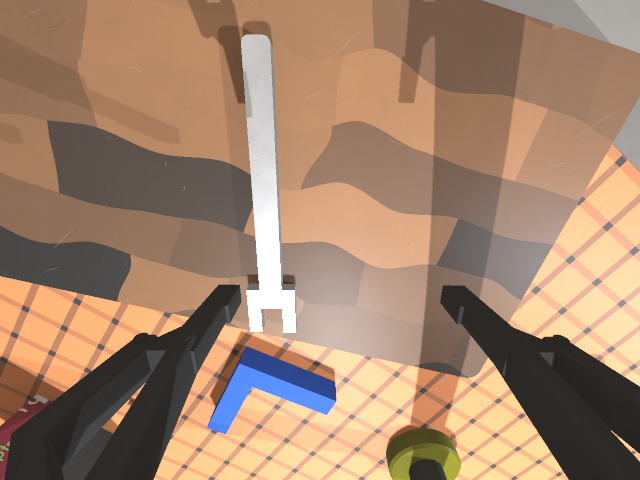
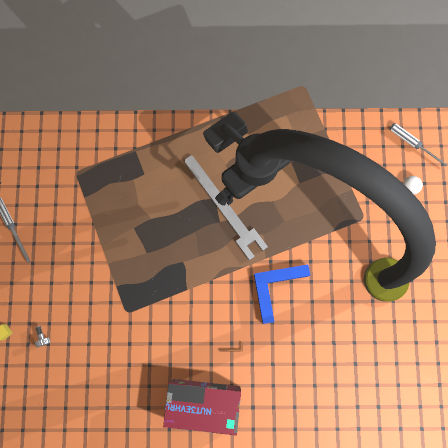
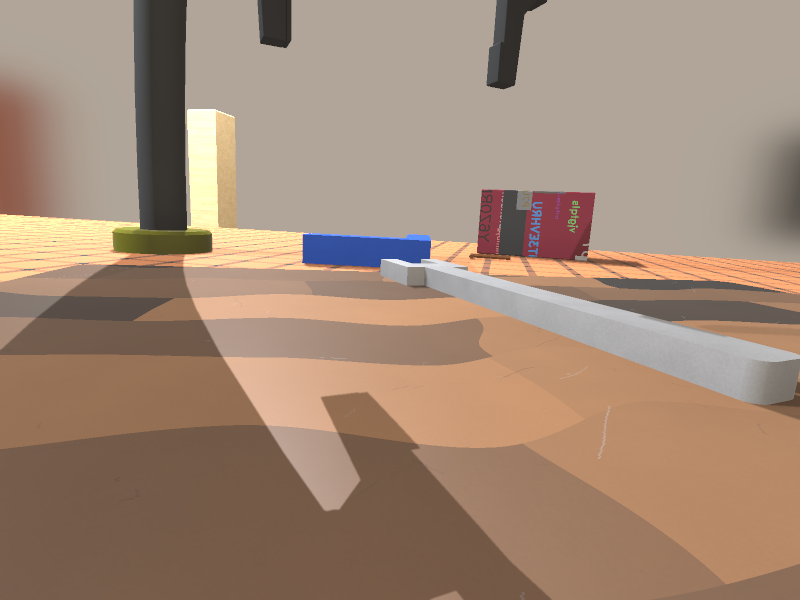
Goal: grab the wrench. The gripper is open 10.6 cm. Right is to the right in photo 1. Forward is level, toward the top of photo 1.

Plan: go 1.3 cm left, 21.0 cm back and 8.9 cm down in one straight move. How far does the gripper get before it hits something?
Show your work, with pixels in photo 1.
Path of the gripper's tip: (340, 293) to (318, 419)
Height above the table: 11.7 cm to 2.8 cm
Nothing is in the way.
Answer: All the way
